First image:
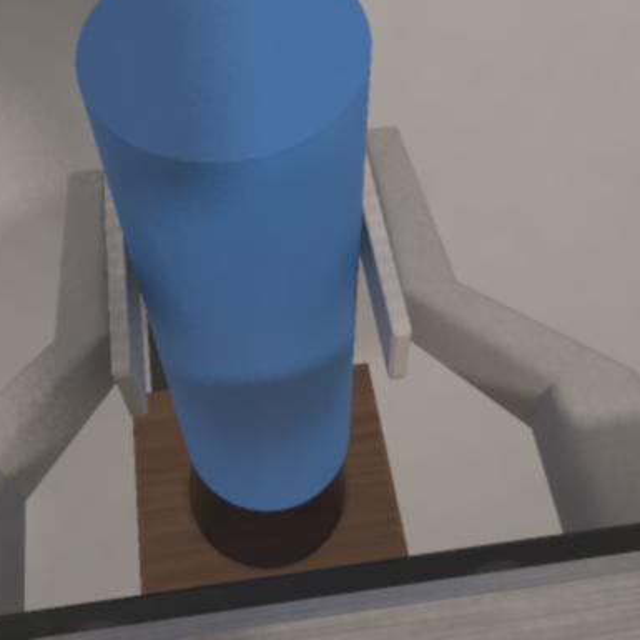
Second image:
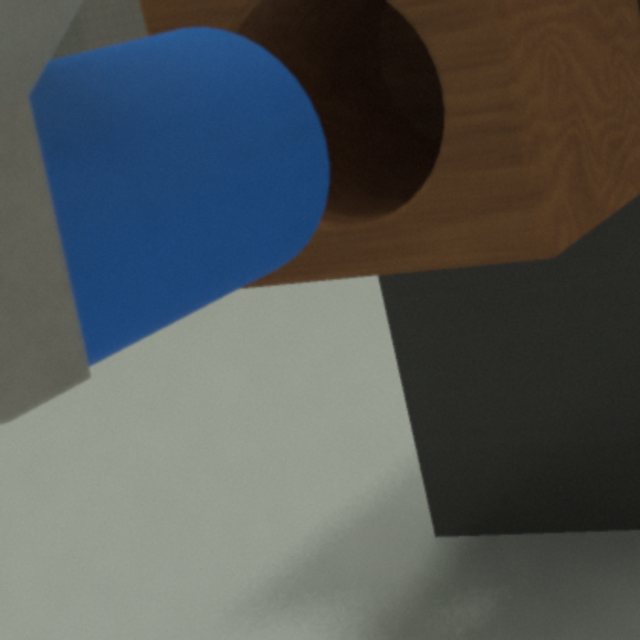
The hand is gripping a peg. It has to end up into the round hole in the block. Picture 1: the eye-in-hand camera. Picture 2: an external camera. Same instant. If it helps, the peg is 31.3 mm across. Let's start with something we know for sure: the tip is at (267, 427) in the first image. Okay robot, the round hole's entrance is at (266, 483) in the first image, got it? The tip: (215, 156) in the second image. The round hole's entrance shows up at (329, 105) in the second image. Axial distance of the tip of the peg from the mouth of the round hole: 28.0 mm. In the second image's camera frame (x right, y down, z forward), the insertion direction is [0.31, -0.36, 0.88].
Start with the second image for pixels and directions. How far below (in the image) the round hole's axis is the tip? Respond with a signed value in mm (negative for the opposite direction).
0.9
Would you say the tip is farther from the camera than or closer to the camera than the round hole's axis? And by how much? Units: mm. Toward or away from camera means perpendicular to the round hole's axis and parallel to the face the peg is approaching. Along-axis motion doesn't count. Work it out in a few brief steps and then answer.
The second image: tip at (215, 156), round hole at (329, 105)
The first image: tip at (267, 427), round hole at (266, 483)
Let g be the gap along the axis, d the offset away from the second image's camera, and s the offset downward in the second image
s ≈ 0.9 mm
In the second image it looks 15.4 mm out along the axis: 0.49 g + 0.87 d = 15.4
In the first image it looks 1.9 mm across the axis (right is positive): 0.99 d - 0.16 s = 1.9
Solving: g = 27.8 mm, d = 2.1 mm
Answer: farther, 2.1 mm
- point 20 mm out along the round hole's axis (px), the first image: (260, 450)
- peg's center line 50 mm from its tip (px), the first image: (252, 301)
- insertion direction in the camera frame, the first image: [0.09, 0.61, 0.79]
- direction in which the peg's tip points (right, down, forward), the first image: [0.08, 0.61, 0.79]
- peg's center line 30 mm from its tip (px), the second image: (69, 211)
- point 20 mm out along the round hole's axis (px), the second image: (257, 132)
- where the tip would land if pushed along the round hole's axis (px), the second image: (320, 116)
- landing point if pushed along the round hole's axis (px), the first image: (274, 476)
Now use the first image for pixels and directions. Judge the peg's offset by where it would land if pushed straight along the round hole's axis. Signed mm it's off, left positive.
-1.9 mm
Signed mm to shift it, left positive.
1.9 mm
